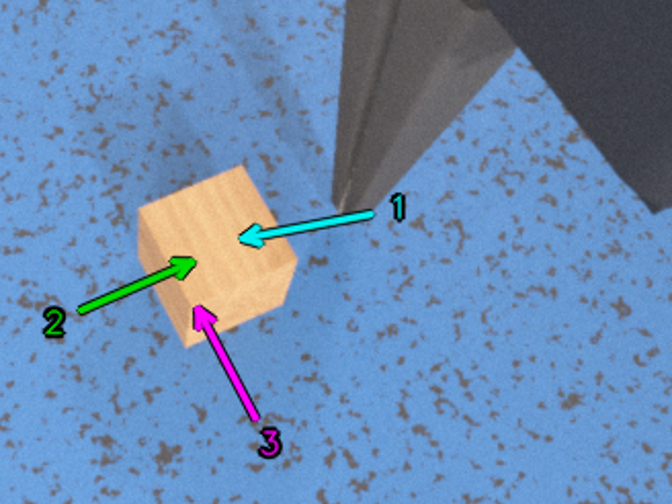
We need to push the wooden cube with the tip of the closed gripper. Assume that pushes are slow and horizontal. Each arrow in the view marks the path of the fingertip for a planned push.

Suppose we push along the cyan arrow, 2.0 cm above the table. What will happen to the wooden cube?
It slides along with almost no turn.
